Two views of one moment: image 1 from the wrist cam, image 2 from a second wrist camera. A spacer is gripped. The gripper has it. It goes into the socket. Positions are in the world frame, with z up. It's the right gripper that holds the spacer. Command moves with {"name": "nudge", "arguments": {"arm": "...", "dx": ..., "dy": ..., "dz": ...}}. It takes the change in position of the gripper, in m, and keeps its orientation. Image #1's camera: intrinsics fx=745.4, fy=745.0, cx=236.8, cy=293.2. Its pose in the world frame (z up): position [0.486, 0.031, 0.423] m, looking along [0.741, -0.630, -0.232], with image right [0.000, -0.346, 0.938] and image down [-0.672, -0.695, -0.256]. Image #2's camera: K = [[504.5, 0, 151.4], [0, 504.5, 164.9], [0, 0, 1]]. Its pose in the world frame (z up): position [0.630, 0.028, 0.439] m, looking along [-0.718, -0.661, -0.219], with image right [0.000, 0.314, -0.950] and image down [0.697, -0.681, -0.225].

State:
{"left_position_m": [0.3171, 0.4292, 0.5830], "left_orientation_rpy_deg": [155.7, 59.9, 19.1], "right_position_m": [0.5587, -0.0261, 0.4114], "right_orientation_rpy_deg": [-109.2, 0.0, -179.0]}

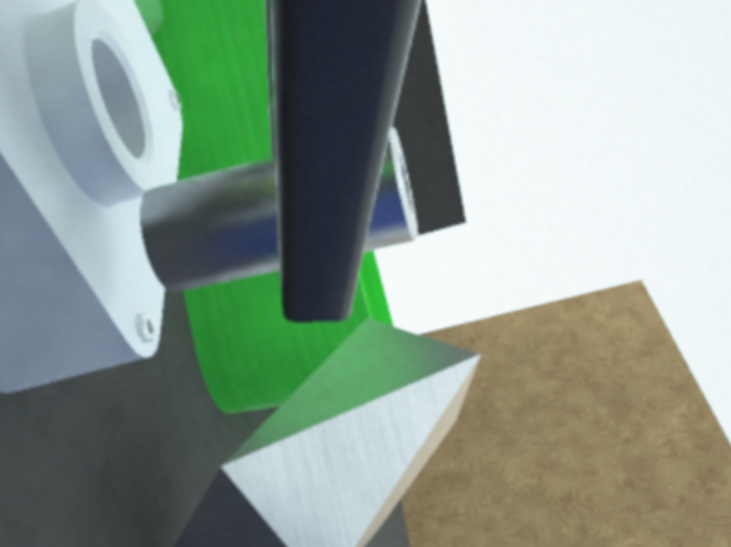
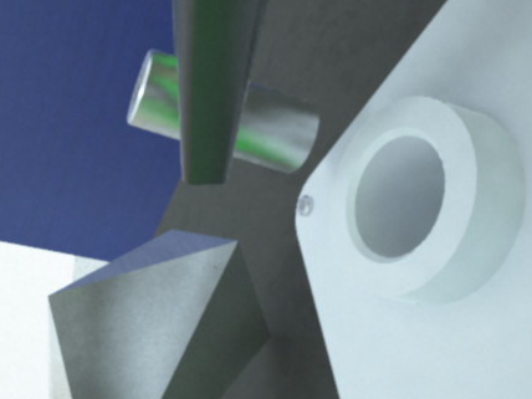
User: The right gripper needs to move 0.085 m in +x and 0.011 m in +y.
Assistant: {"name": "nudge", "arguments": {"arm": "right", "dx": 0.0850, "dy": 0.0110, "dz": 0.0000}}

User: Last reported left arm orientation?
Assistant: [155.7, 59.9, 19.1]

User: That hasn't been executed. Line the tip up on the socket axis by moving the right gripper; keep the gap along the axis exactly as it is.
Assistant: {"name": "nudge", "arguments": {"arm": "right", "dx": 0.0220, "dy": 0.0102, "dz": 0.0000}}
